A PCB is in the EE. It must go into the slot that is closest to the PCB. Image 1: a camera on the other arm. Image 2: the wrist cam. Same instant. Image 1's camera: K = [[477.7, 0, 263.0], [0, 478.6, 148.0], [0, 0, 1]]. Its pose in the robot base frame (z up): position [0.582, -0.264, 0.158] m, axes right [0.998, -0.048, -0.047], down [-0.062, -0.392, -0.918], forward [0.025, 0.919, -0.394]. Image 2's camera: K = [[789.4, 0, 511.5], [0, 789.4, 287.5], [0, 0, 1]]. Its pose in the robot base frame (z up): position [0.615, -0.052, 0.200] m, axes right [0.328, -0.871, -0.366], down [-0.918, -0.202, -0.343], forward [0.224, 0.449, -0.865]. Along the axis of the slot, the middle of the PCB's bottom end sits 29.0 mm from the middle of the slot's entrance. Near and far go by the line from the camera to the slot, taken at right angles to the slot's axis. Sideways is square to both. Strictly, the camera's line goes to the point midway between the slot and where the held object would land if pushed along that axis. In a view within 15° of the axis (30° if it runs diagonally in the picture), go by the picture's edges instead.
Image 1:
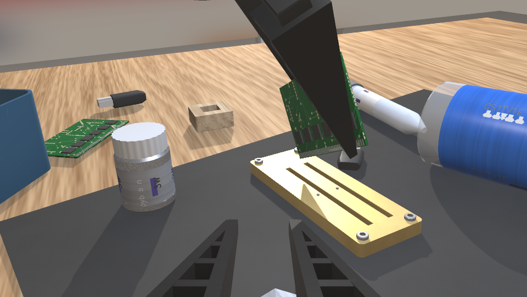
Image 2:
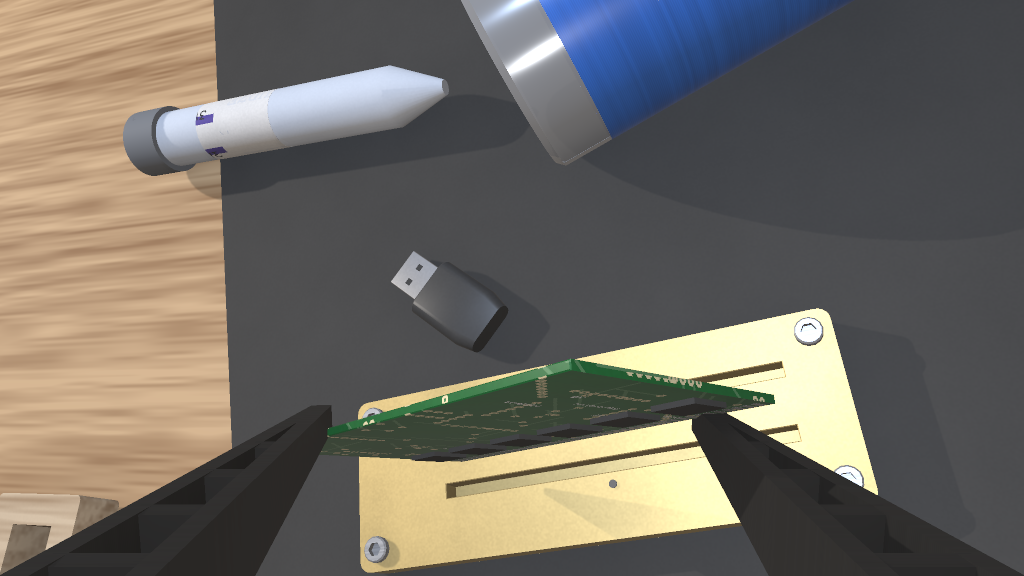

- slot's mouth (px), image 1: (324, 192)
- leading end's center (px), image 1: (329, 153)
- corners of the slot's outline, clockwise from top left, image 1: (285, 168), (289, 167), (372, 223), (367, 225)
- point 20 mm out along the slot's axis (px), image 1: (324, 164)
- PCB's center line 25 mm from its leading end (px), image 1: (318, 113)
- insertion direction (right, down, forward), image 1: [0.05, 0.92, 0.39]
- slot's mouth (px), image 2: (610, 464)
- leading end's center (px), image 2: (590, 434)
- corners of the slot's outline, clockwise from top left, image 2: (446, 484), (795, 425), (799, 440), (447, 498)
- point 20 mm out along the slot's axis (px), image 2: (587, 450)
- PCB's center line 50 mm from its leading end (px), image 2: (394, 416)
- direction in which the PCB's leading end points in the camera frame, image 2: [0.74, 0.18, 0.65]
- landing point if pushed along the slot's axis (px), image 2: (623, 455)
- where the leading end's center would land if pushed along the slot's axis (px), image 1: (329, 194)
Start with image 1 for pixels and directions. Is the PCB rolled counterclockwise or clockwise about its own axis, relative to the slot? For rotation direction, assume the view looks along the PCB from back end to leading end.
clockwise
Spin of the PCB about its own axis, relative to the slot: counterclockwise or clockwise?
clockwise
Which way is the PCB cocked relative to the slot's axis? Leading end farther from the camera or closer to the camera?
closer
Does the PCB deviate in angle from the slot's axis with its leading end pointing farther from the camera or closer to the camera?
closer
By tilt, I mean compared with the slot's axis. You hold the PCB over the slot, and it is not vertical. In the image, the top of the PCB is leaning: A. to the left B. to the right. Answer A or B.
A
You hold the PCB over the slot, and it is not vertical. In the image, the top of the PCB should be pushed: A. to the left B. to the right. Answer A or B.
B
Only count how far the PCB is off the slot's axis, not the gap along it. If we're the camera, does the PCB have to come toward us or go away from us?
away from us
